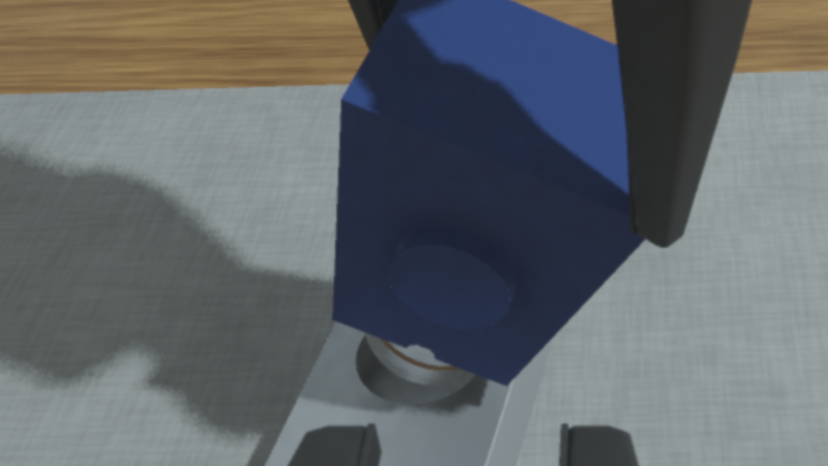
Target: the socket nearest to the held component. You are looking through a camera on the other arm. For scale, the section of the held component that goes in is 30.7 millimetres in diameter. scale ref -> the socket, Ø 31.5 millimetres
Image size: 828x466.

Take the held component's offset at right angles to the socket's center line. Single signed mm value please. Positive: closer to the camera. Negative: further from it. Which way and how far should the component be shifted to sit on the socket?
-2.3

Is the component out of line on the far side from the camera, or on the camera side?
On the camera side, 2.3 mm.

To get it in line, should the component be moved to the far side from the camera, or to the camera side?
To the far side from the camera, 2.3 mm.

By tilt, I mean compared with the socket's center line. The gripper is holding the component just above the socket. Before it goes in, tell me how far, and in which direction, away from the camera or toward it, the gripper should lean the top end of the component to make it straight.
12.8 degrees, away from the camera

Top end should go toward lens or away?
away

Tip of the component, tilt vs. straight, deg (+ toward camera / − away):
-12.8°

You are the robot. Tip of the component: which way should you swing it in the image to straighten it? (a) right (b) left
a

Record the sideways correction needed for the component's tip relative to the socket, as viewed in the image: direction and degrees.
Right, 19.7°

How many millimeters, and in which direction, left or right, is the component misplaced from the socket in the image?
2.6 mm, right

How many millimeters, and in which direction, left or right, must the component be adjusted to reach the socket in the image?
2.6 mm, left
